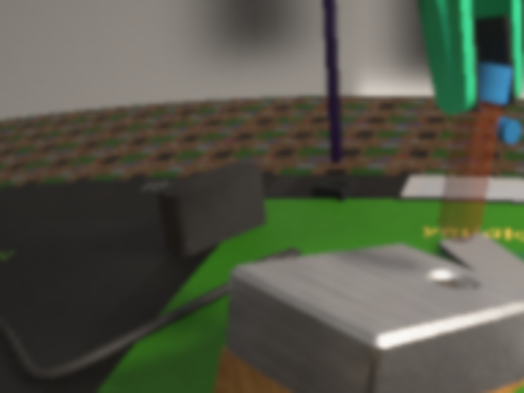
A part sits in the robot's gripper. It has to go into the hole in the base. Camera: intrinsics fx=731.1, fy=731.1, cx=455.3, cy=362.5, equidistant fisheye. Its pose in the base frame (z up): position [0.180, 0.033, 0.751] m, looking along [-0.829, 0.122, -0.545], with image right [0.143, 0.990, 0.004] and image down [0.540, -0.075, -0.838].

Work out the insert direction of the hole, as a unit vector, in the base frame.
[0.15, -0.18, -0.97]
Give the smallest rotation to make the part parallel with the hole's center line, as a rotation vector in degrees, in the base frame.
[0, 0, 0]
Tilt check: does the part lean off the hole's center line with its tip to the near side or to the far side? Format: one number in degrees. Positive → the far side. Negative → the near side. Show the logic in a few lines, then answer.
If it were straight, the part would be seen about 77° from end-on
It's seen about 77° from end-on
Its rear end leans 77 - 77 = 0°
=> 0
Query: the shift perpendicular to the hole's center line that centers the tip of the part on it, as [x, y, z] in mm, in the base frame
[4.3, 0.2, 0.6]
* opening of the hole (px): (453, 280)
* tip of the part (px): (456, 241)
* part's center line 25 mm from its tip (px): (469, 162)
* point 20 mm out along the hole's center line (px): (463, 217)
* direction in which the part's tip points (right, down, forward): [-0.16, 0.91, 0.38]
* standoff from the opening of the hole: 11.3 mm
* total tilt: 0 degrees
